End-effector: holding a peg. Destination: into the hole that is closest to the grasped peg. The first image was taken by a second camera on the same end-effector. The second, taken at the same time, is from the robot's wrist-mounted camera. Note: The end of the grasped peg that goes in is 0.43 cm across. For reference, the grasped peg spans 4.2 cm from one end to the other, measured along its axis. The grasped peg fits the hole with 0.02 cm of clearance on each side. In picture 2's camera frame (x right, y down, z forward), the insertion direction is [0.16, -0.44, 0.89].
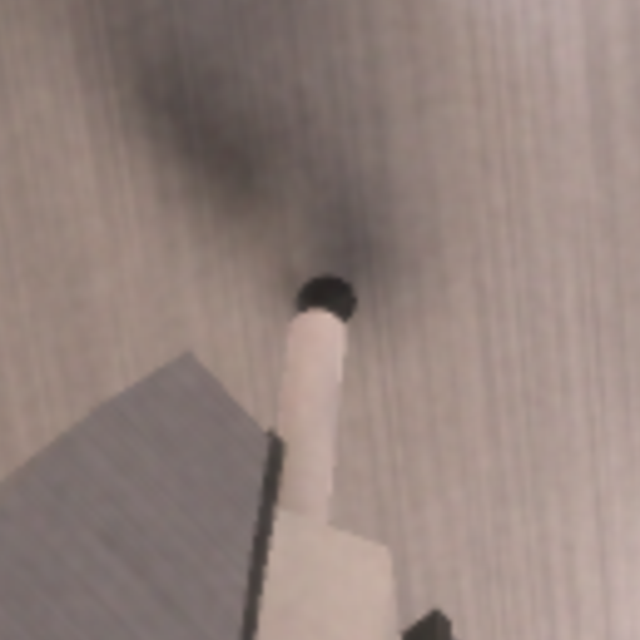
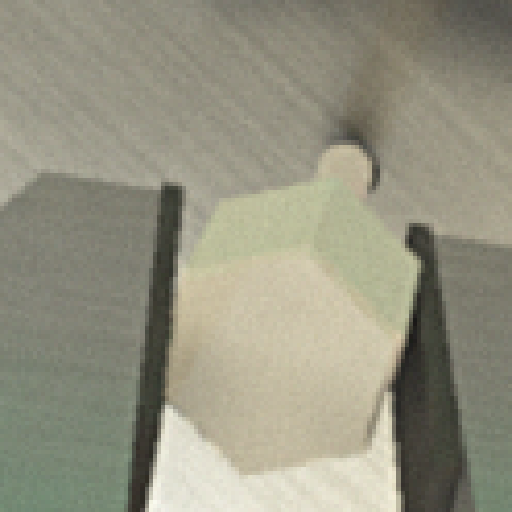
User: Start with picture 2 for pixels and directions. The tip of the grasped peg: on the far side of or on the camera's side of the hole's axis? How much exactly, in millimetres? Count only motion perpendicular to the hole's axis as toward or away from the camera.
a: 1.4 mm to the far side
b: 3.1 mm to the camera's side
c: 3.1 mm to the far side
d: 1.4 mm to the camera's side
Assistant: d
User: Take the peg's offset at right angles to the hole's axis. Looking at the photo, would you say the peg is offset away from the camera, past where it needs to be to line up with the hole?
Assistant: No
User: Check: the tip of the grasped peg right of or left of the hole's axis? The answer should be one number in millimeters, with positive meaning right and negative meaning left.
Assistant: -0.4
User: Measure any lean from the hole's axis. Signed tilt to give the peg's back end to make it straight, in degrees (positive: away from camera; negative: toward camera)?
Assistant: +10°
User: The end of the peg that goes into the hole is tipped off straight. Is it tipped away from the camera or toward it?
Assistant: away
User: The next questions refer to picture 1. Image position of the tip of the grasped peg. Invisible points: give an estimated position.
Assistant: [317, 332]
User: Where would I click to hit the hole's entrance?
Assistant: [326, 302]
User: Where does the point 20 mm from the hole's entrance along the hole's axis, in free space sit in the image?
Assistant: [346, 451]
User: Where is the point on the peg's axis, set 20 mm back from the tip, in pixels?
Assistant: [297, 517]
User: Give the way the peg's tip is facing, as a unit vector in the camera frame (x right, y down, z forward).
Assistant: [0.02, -0.45, 0.89]
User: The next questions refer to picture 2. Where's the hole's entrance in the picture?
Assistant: [350, 172]
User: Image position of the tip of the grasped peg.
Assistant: [345, 169]
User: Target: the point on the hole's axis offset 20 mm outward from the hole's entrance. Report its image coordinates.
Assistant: [315, 295]
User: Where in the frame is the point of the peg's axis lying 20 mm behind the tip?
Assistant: [317, 249]
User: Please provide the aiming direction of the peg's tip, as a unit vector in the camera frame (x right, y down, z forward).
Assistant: [0.13, -0.27, 0.95]
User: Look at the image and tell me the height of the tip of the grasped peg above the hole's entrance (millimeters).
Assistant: 2.4
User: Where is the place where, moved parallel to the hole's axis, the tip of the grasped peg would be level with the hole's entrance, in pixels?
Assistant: [349, 156]
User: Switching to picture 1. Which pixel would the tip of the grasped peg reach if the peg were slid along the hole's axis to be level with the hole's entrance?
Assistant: [315, 316]
